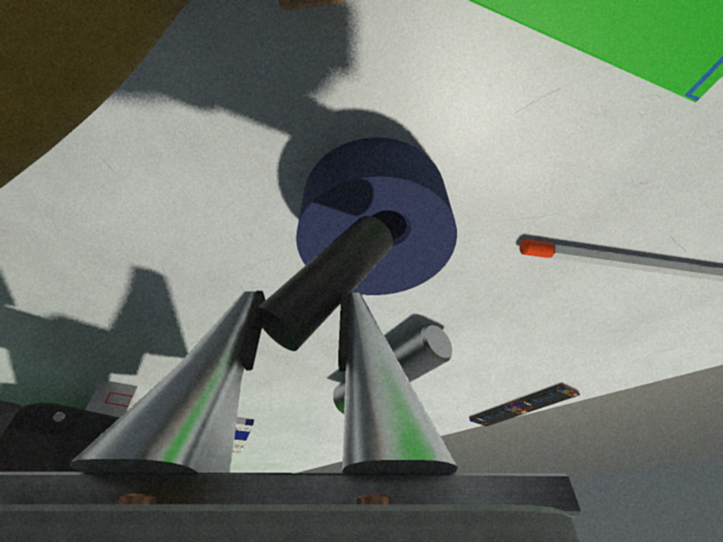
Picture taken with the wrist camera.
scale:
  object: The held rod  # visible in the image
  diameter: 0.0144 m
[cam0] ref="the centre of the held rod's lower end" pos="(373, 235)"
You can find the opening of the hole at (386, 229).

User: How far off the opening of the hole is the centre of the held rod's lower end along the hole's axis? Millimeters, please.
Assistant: 12.8 mm
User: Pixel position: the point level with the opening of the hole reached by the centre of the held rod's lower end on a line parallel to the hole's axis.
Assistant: (372, 210)
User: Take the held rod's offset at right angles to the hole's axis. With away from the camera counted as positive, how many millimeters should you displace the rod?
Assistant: 8.9 mm
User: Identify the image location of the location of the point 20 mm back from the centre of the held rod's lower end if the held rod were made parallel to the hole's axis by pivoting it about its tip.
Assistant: (375, 283)
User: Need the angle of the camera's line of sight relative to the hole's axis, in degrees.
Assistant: 41
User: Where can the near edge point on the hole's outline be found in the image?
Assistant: (385, 213)
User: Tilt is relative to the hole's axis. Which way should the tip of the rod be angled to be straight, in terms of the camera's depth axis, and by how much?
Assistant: Toward the camera, 6°
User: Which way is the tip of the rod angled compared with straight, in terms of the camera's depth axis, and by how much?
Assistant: Away from the camera, 6°
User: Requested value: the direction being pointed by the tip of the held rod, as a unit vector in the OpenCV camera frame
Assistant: [0.56, -0.59, 0.58]
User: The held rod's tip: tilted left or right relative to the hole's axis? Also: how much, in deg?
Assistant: 34° right
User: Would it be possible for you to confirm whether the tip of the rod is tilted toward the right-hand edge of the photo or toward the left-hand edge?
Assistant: It is tilted toward the right-hand edge.
